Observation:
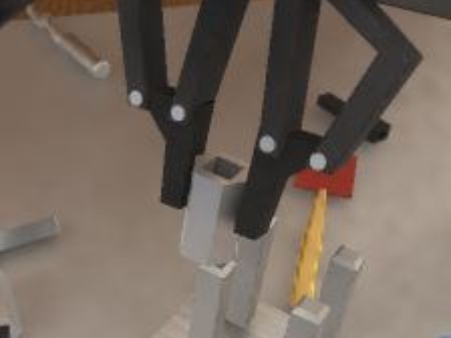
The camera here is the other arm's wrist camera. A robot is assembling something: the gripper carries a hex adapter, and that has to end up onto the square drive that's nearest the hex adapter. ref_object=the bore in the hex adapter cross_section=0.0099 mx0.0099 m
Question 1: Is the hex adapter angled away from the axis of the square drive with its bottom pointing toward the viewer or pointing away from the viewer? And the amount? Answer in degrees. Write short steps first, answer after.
Bottom at (206, 249)
30 mm back along its center line: (222, 171)
If it were straight, that would be at (218, 173)
The difference has a component of 2.5 px away from the viewer
At about 1.86 px/mm, that's 2.5 / 1.86 = 1.3 mm
Its top leans asin(1.3 / 30) = 2° that way, so its bottom points toward the viewer
Answer: toward, 2 deg

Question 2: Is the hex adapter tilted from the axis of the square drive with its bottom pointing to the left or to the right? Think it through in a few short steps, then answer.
Bottom at (206, 249)
30 mm back along its center line: (222, 171)
If it were straight, that would be at (218, 173)
The difference has a component of 3.8 px to the right
At about 3.35 px/mm, that's 3.8 / 3.35 = 1.1 mm
Its top leans asin(1.1 / 30) = 2° that way, so its bottom points to the left
Answer: left

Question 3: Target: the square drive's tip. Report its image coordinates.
(218, 261)

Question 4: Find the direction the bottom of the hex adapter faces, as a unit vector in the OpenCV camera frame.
[-0.12, 0.78, 0.61]

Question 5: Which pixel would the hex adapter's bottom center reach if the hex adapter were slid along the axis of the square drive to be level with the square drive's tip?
(204, 257)

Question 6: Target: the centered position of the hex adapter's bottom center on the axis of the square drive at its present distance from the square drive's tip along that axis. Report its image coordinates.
(220, 252)
